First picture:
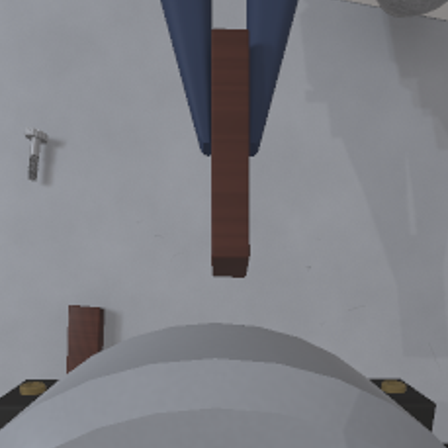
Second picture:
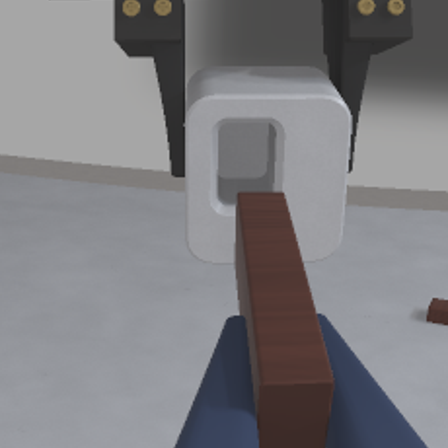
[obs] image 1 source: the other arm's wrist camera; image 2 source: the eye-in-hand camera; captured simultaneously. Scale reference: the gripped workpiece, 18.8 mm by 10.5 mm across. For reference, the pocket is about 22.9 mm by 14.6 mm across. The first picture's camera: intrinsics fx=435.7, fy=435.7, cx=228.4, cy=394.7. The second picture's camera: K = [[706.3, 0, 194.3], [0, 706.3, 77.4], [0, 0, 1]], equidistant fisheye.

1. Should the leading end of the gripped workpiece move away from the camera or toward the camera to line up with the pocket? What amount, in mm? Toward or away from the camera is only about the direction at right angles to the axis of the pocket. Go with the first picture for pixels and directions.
toward, 4.2 mm
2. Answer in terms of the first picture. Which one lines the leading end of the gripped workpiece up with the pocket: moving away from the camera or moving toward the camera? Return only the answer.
toward
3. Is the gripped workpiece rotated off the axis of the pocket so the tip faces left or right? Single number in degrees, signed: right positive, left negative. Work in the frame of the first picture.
-0.1
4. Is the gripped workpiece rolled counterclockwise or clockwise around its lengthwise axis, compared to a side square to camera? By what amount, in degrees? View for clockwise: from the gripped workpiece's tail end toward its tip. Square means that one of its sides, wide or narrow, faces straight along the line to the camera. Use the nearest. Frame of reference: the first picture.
counterclockwise, 1.3°
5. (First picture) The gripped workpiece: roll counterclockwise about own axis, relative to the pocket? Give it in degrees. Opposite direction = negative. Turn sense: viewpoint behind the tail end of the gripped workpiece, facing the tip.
0.0
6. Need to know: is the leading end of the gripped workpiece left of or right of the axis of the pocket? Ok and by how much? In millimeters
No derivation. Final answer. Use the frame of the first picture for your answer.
left, 1.2 mm
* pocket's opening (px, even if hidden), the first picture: x=234, y=350
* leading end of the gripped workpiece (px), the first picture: x=229, y=267
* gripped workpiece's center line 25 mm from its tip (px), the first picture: x=229, y=183
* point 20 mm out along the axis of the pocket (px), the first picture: x=234, y=279
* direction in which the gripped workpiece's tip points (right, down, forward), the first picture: [0.00, 1.00, -0.03]
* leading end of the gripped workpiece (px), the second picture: x=259, y=229
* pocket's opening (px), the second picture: x=246, y=168
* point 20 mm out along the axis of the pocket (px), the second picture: x=253, y=203
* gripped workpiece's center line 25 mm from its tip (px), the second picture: x=269, y=290
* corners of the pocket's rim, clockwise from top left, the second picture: x=218, y=125, x=277, y=125, x=273, y=208, x=217, y=209
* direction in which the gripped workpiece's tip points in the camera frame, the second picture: [0.00, -0.27, 0.96]
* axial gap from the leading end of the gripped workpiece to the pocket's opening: 24.7 mm
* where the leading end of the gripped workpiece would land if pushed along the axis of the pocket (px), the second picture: x=250, y=183
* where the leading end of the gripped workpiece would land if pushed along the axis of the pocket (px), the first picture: x=230, y=352
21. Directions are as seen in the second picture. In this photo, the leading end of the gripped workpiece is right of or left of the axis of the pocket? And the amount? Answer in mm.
right, 0.3 mm
